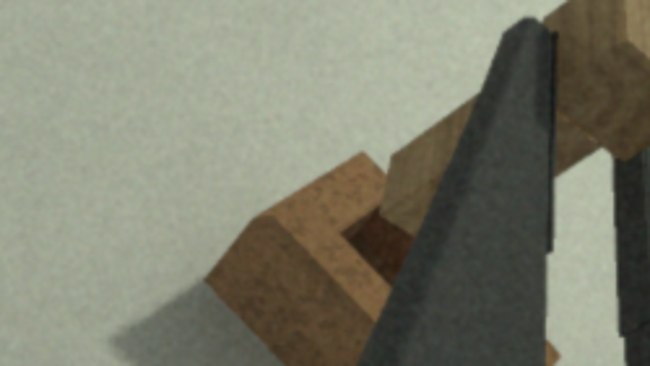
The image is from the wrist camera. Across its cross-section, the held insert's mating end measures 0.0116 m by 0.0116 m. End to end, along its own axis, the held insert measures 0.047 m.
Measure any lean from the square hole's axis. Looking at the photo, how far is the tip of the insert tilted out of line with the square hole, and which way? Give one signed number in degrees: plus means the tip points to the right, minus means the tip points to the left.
-11°
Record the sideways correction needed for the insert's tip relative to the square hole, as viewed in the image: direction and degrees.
Right, 11°
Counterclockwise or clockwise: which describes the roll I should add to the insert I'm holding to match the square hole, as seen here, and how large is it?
Clockwise, 33°.
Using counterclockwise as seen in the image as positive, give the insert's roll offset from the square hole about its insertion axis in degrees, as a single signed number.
33
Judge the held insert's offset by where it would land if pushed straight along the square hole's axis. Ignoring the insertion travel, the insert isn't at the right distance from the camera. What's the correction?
Move it farther from the camera.
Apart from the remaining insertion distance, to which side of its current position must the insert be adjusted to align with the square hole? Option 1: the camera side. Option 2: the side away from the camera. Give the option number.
2
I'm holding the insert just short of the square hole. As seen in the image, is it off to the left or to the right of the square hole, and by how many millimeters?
To the left, 1 mm
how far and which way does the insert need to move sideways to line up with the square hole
1 mm right
